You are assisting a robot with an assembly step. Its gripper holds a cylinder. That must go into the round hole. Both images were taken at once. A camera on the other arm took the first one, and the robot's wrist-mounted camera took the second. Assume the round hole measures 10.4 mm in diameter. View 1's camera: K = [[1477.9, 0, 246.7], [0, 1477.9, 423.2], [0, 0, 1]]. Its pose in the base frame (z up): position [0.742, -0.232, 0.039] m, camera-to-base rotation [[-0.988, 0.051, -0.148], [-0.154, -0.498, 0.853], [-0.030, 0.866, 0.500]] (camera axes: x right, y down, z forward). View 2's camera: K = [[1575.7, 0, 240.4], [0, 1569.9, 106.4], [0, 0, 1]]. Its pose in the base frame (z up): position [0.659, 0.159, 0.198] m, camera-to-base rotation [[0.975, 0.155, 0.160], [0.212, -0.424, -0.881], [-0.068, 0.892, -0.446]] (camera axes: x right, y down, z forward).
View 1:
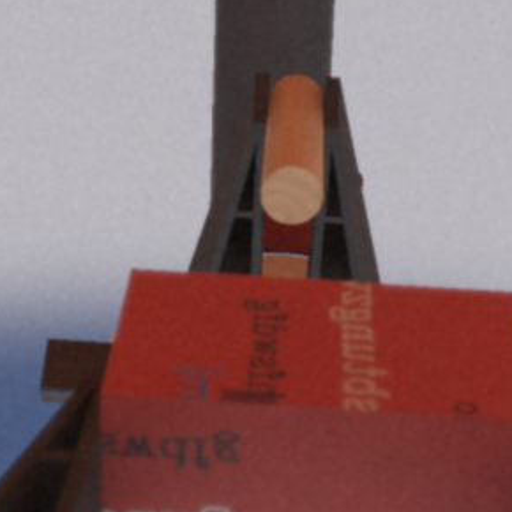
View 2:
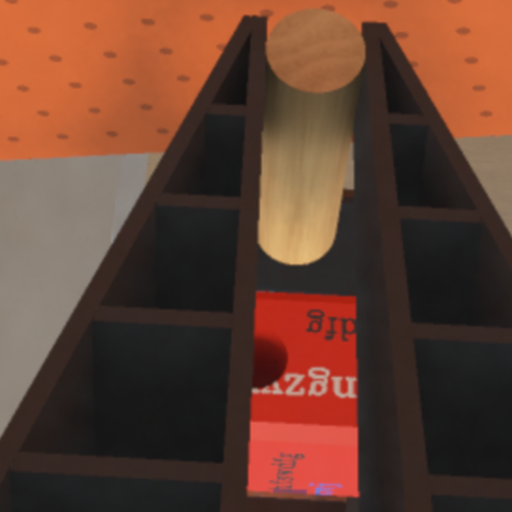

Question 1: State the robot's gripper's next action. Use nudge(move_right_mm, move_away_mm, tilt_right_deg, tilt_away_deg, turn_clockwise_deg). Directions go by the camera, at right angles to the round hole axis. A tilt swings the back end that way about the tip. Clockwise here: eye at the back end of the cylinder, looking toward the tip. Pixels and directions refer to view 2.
nudge(-3.9, 5.4, 0, 0, 0)
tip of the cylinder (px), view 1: [291, 195]
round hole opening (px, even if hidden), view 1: [314, 359]
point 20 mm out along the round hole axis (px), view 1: [315, 283]
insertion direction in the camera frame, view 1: [-0.05, 0.55, -0.84]
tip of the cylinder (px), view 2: [295, 227]
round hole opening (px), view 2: [254, 357]
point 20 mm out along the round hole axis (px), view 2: [258, 308]
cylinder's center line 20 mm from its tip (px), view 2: [304, 150]
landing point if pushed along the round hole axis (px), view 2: [276, 392]
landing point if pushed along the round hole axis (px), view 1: [282, 396]
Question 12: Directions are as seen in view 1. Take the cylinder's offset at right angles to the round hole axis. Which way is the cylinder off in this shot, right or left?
It's off to the left.
